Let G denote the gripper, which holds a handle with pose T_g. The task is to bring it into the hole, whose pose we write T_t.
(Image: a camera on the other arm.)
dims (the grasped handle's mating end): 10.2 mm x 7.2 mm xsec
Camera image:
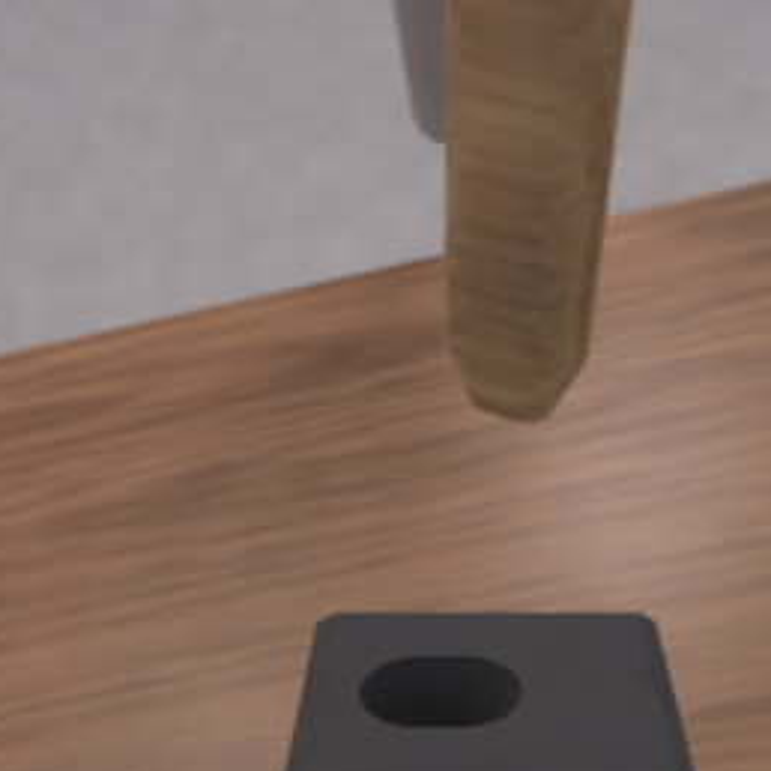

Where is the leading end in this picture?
[511, 403]
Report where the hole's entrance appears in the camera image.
[441, 690]
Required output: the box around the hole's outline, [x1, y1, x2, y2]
[359, 655, 522, 728]
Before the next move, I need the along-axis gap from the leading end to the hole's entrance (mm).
23.8 mm
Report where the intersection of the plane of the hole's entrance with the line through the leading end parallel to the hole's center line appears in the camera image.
[507, 689]
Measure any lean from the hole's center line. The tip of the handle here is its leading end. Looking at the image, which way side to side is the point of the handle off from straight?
Left
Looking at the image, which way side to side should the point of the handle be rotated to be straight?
Right
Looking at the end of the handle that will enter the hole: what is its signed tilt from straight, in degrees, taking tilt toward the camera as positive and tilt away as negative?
-7.9°
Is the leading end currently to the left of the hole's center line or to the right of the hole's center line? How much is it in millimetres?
right, 5.8 mm
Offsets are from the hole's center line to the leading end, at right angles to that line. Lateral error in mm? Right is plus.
5.8 mm
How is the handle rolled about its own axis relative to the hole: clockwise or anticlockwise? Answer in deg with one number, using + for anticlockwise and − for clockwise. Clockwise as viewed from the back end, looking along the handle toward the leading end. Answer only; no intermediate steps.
-27.8
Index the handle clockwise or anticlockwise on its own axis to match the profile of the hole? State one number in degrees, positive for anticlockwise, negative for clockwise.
27.8
